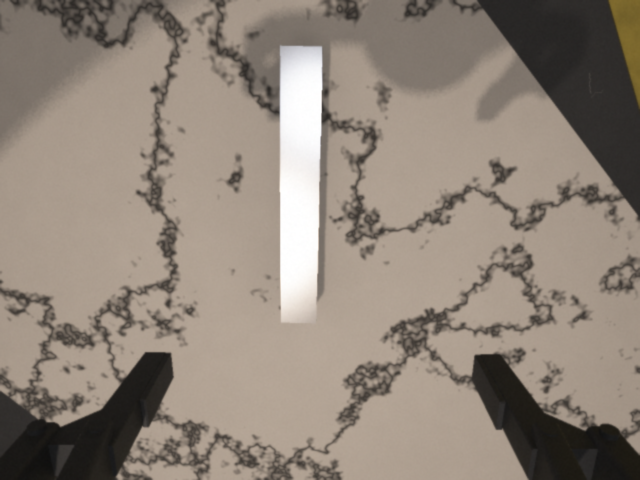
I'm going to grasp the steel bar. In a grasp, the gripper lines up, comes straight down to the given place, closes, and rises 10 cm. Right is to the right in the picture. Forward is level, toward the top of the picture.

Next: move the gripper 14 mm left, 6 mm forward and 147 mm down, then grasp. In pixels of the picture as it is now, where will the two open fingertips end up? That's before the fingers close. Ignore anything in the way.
(218, 222) and (381, 223)

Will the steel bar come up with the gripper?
No

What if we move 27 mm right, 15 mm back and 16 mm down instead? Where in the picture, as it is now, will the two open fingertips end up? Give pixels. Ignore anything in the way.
(260, 374) and (527, 376)
